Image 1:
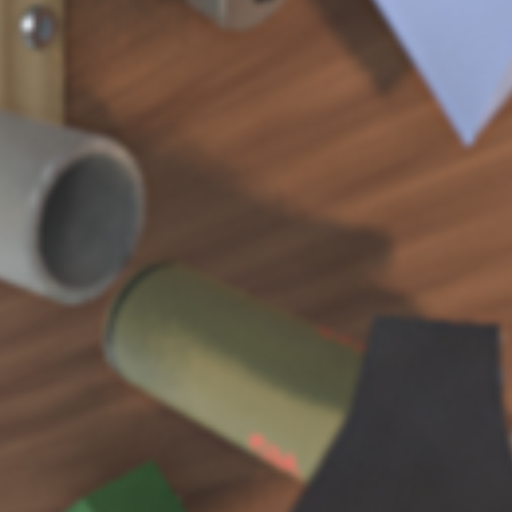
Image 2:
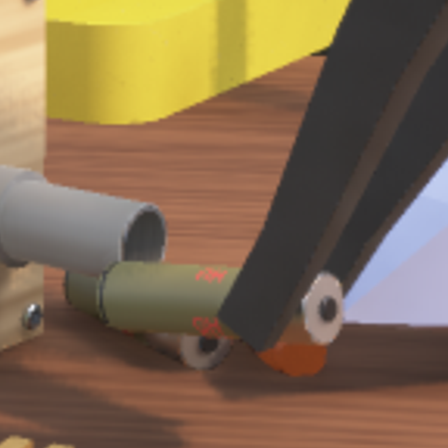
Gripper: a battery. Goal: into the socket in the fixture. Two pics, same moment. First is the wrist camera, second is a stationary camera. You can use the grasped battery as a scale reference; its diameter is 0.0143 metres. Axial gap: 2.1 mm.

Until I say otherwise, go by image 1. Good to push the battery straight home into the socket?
Not yet. Tilt the battery's tail end 5° toward the top of the picture and 7° further from the camera, pivoting on its leading end. Move the battery 0.0077 m toward the top of the picture and 0.0127 m nearer to the camera. Then slide it straight in.
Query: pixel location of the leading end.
(152, 320)
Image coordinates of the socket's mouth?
(89, 222)
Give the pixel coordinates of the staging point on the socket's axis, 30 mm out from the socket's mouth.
(318, 296)
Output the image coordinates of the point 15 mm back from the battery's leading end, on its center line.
(242, 367)
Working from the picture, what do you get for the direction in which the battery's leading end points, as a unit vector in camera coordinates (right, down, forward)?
[-0.79, -0.26, 0.56]
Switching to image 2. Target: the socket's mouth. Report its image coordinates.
(144, 245)
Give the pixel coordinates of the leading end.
(116, 295)
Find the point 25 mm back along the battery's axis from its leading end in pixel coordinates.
(217, 301)
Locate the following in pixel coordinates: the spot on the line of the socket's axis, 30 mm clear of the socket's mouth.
(267, 271)
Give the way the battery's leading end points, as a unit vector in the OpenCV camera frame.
[-0.68, -0.02, 0.73]
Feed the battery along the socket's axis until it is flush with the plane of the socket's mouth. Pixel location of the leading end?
(107, 293)
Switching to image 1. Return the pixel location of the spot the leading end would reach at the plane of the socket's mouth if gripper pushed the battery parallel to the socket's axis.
(139, 315)
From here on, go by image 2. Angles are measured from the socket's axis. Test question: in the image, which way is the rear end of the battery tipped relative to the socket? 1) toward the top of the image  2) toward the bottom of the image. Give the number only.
1
